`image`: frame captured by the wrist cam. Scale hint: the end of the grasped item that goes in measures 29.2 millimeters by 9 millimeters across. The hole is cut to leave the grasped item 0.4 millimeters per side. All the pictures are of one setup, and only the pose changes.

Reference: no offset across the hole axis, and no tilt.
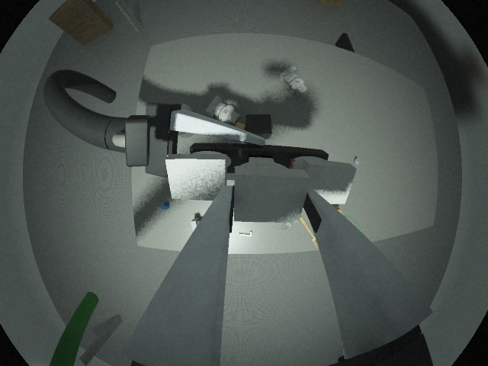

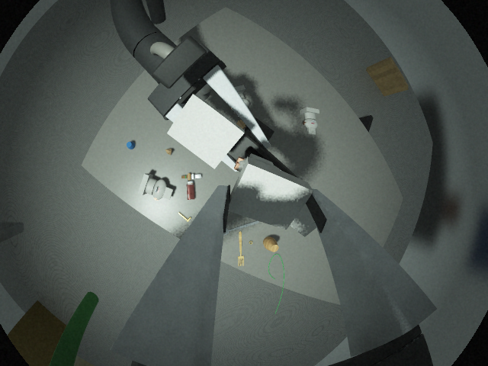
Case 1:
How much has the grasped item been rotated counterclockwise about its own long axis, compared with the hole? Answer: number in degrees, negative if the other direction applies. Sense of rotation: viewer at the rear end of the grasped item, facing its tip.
17

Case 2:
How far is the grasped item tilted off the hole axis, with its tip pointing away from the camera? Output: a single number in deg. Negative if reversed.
-3

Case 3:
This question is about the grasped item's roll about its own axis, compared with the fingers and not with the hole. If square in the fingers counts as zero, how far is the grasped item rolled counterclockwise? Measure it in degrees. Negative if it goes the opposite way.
-21

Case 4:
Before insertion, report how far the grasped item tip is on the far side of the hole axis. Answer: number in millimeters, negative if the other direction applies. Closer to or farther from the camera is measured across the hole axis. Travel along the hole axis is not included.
3

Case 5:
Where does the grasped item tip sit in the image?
(260, 160)

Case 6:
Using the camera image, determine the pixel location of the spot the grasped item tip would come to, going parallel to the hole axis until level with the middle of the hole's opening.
(259, 158)

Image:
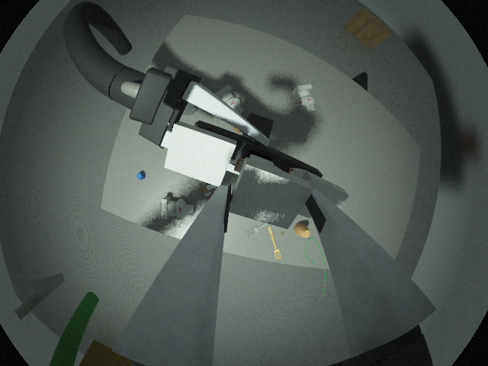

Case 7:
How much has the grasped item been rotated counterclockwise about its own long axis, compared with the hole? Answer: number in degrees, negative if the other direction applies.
1

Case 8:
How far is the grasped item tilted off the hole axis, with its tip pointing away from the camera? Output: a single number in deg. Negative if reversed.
0

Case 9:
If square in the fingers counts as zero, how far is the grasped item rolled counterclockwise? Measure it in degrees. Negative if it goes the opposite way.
-19

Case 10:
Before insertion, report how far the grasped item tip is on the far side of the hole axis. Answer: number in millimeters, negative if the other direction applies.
2

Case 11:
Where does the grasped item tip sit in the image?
(260, 161)

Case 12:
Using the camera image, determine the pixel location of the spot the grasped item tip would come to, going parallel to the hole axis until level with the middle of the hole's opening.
(260, 158)

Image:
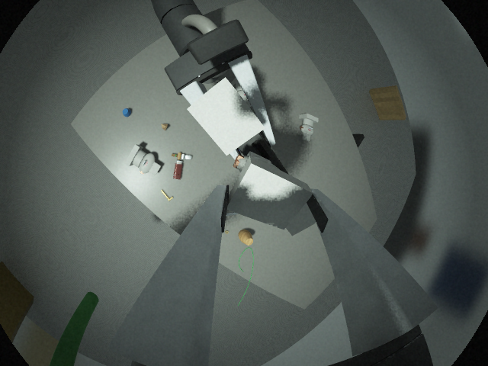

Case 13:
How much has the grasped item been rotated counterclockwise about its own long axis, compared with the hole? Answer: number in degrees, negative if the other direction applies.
27

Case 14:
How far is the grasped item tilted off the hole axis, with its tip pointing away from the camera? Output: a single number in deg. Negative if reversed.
-2

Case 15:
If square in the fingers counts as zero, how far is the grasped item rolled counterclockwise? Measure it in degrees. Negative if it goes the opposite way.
-24

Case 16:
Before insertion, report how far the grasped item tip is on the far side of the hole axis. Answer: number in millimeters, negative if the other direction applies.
2

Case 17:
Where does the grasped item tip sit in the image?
(258, 159)

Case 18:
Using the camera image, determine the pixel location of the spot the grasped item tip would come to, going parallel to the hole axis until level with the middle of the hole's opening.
(257, 153)

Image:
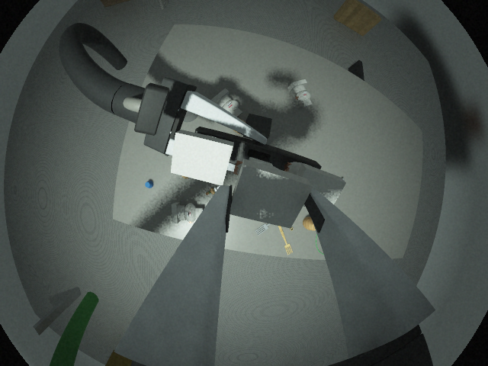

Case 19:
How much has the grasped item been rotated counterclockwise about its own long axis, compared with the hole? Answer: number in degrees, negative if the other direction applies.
-1

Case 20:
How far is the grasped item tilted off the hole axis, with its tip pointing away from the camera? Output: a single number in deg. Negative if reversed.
2

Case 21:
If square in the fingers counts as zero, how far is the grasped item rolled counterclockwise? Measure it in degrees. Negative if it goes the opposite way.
-15

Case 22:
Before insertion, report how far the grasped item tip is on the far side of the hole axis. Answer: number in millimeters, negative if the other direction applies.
3

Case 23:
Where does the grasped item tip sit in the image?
(259, 163)

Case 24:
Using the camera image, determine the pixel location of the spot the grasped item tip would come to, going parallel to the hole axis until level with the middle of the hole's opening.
(258, 157)
